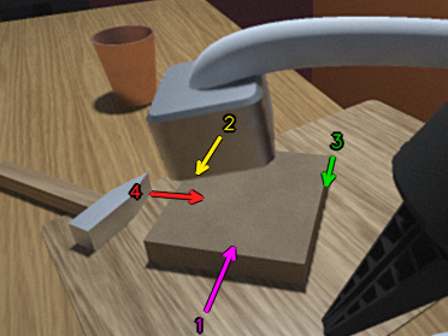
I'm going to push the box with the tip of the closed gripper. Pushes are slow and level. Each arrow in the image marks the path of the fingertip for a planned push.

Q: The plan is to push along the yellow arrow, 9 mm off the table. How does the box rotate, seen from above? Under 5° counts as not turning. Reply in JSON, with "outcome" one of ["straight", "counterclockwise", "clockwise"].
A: {"outcome": "counterclockwise"}

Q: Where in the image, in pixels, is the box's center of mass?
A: [247, 203]

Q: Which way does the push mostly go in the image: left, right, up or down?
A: down

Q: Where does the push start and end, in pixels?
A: From [219, 137] to [198, 172]
